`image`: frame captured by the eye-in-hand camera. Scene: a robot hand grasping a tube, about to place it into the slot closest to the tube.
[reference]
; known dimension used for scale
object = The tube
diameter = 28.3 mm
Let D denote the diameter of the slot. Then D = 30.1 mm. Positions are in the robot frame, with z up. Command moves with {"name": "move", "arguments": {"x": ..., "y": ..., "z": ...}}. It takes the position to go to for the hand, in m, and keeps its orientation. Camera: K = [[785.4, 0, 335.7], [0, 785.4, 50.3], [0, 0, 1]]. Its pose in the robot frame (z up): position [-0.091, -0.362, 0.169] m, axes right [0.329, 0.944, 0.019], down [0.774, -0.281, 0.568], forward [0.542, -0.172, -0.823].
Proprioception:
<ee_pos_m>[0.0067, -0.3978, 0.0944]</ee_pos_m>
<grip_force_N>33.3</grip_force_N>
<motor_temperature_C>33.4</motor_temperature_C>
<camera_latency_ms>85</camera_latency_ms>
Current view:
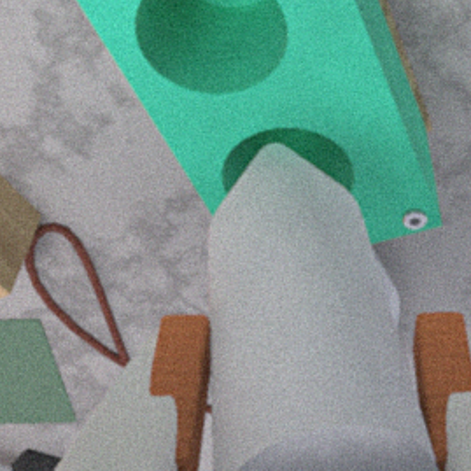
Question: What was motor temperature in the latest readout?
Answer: 33.4 C
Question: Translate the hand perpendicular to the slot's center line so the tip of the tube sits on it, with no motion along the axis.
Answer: {"name": "move", "arguments": {"x": 0.0186, "y": -0.3995, "z": 0.0944}}
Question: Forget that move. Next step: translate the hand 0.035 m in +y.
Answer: {"name": "move", "arguments": {"x": 0.0067, "y": -0.3628, "z": 0.0944}}
